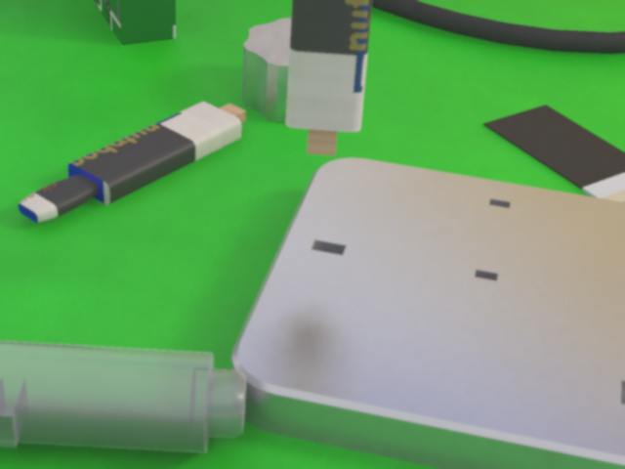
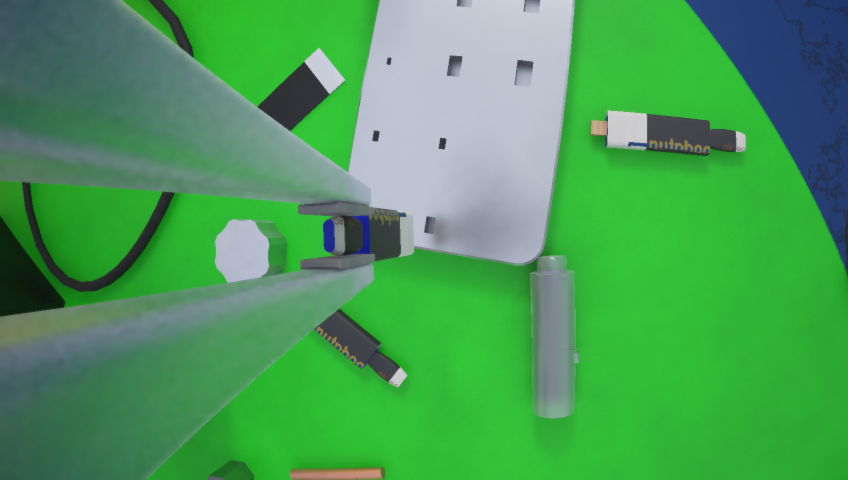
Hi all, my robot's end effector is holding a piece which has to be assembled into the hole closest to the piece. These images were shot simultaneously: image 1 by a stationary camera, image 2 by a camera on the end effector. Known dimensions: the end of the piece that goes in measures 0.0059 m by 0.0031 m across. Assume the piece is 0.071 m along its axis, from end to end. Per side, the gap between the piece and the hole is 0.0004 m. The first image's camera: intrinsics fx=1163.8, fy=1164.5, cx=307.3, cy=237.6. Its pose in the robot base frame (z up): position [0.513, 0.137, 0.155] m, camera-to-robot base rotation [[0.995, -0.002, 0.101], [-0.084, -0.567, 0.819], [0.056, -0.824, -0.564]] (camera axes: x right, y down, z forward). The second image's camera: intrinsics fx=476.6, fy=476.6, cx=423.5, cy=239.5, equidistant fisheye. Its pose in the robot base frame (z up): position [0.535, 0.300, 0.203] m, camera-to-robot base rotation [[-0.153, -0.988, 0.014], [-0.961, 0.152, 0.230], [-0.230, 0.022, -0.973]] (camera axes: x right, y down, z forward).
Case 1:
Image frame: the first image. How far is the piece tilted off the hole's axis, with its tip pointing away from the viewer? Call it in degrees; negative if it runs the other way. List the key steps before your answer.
Tip at (321, 151)
30 mm back along its center line: (331, 17)
If it were straight, that would be at (331, 17)
The difference has a component of 0.0 px toward the viewer
At about 2.11 px/mm, that's 0.0 / 2.11 = 0.0 mm
Its rear end leans asin(0.0 / 30) = 0° that way
Answer: 0
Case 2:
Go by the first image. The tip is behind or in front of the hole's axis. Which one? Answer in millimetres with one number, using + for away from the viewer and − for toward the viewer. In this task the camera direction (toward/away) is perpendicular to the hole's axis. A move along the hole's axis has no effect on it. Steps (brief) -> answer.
The first image: tip at (321, 151), hole at (328, 246)
The second image: tip at (409, 233), hole at (429, 225)
Let g be the gap along the axis, d the offset away from the first image's camera, and s the offset to the right in the first image
s ≈ -3.1 mm
In the first image it looks 19.6 mm out along the axis: 0.82 g + 0.57 d = 19.6
In the second image it looks 7.3 mm out along the axis: 0.22 g + 0.97 d + 0.06 s = 7.3
Solving: g = 22.0 mm, d = 2.7 mm
Answer: +2.7
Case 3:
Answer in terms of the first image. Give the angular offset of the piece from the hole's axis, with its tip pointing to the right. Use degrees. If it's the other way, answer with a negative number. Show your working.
Tip at (321, 151)
30 mm back along its center line: (331, 17)
If it were straight, that would be at (331, 17)
The difference has a component of 0.0 px to the left
At about 5.17 px/mm, that's 0.0 / 5.17 = 0.0 mm
Its rear end leans asin(0.0 / 30) = 0° that way
Answer: 0
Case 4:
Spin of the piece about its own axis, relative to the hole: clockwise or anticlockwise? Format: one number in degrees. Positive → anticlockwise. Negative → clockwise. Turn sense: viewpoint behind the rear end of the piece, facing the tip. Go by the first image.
+11
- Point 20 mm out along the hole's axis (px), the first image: (335, 167)
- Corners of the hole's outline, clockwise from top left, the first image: (315, 239), (345, 244), (342, 254), (311, 248)
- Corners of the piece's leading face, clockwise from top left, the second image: (405, 225), (413, 225), (414, 241), (405, 241)
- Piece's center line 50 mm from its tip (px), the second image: (361, 234)
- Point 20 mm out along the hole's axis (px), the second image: (418, 224)
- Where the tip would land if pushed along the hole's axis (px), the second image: (423, 232)
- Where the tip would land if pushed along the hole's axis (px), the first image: (315, 238)
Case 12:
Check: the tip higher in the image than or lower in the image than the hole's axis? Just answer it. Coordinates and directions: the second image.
Lower
